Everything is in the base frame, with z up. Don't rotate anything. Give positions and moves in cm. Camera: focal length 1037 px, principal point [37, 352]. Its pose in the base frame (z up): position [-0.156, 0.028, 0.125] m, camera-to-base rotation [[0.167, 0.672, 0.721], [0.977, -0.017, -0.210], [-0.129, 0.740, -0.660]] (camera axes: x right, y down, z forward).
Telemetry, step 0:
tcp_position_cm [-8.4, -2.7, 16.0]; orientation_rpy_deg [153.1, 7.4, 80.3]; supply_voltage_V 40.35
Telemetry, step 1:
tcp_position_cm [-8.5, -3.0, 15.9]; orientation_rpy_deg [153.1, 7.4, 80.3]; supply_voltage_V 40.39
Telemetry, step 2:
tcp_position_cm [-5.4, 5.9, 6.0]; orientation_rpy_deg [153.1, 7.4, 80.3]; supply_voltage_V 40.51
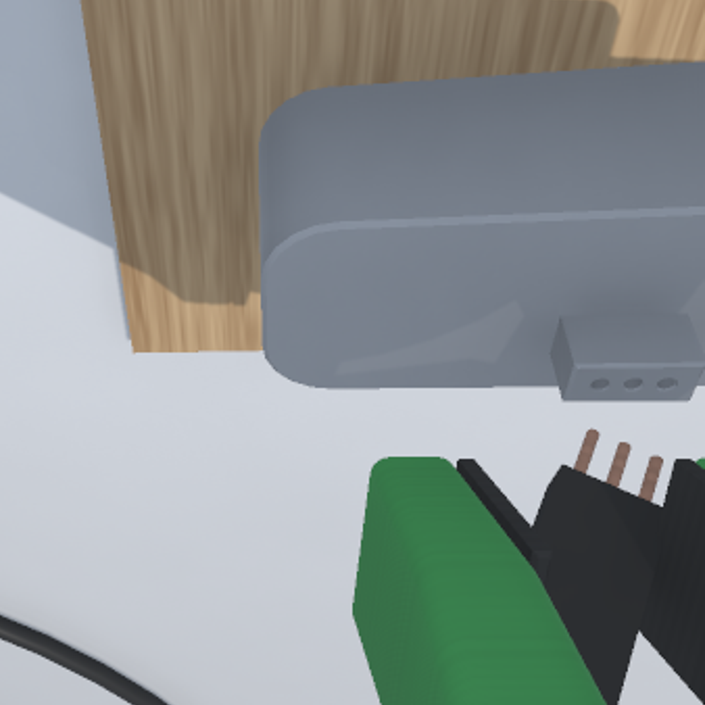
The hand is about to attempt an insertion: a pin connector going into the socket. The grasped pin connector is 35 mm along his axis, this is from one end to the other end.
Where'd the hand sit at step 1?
[-8.5, -3.0, 15.9]
